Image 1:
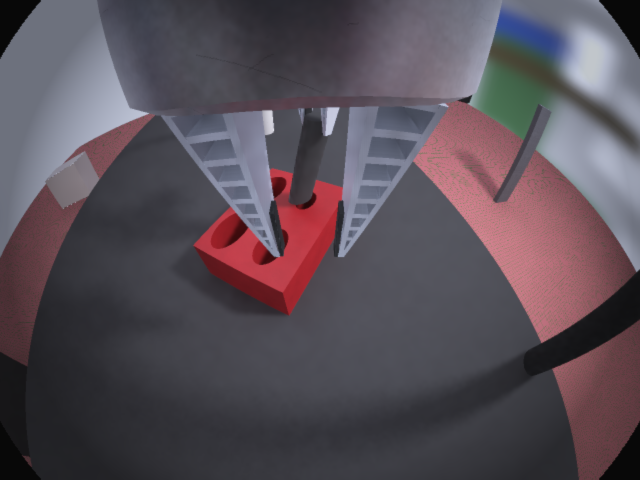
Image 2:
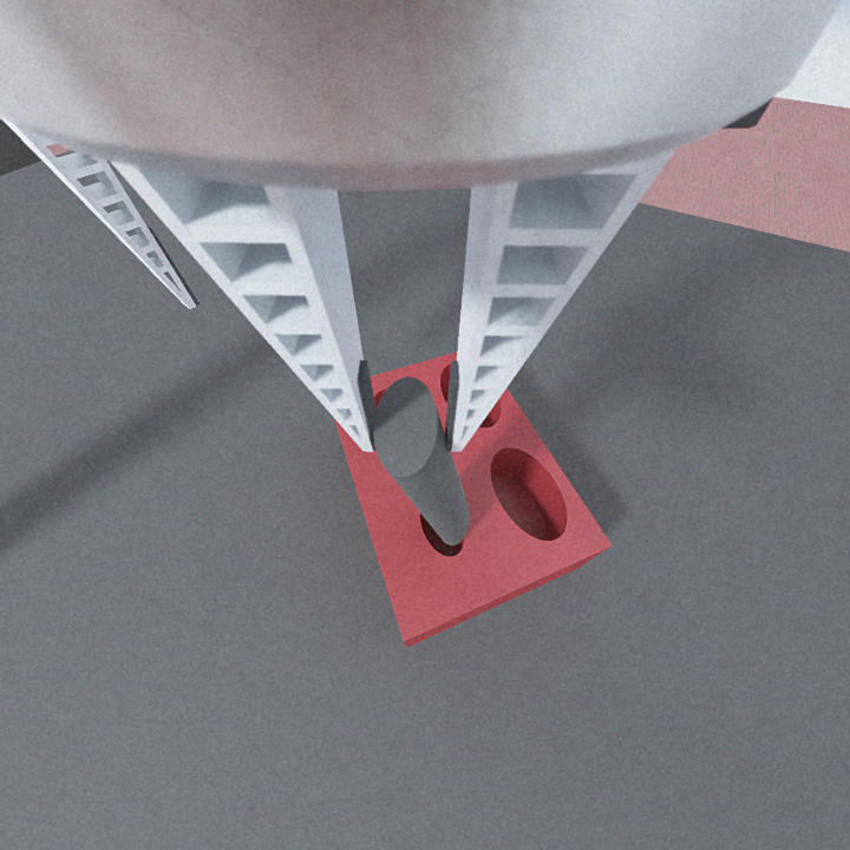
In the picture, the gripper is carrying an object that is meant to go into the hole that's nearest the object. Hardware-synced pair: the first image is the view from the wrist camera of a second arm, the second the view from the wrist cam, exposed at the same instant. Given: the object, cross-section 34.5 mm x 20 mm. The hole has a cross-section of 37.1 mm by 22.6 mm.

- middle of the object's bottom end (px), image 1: (300, 197)
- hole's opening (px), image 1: (306, 200)
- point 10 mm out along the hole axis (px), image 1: (306, 194)
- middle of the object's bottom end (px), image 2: (451, 514)
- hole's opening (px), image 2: (441, 524)
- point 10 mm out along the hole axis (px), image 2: (442, 518)
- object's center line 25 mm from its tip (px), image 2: (445, 501)
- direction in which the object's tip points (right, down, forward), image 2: [0.18, 0.46, 0.87]
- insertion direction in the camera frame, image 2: [-0.01, 0.56, 0.83]
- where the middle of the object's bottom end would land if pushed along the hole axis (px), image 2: (451, 516)
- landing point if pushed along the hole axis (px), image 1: (300, 200)

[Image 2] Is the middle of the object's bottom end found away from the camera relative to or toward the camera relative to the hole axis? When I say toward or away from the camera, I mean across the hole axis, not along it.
away

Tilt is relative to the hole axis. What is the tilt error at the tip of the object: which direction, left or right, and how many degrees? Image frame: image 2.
Right, 9.9°

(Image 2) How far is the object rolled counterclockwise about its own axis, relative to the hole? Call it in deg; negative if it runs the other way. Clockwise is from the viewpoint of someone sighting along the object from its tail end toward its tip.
-21.8

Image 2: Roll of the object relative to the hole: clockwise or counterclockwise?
clockwise

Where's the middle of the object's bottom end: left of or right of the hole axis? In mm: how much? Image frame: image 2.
4.6 mm right

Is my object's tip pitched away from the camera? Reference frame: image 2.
Yes.

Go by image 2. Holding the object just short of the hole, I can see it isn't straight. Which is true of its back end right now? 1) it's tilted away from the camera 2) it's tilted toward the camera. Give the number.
2
